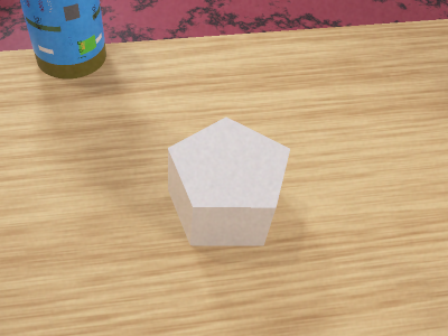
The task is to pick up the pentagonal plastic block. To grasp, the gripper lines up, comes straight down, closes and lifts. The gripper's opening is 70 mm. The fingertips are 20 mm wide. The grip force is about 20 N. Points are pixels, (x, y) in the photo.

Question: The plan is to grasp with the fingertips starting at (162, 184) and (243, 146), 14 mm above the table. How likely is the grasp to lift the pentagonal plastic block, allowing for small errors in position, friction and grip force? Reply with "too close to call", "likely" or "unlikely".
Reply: likely
